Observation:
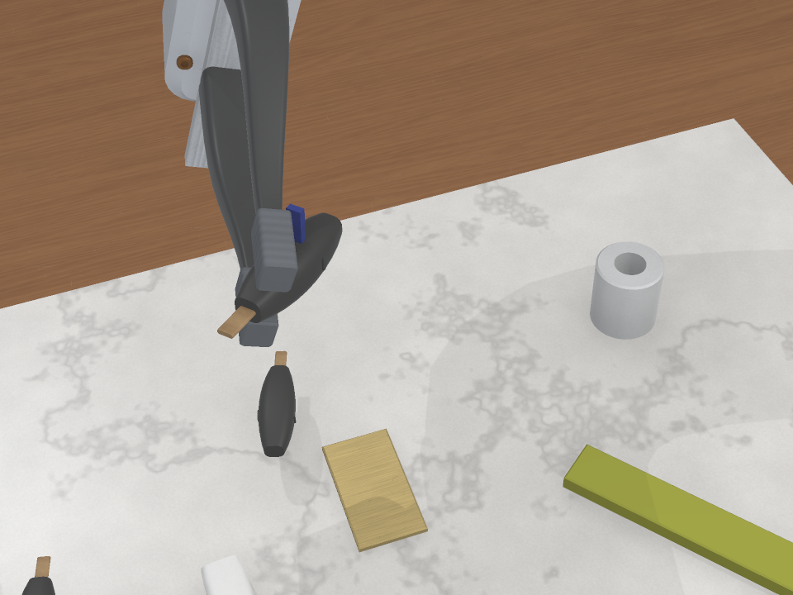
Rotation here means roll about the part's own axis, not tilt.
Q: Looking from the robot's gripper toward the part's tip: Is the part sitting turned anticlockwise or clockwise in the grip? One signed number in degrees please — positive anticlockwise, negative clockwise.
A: -17
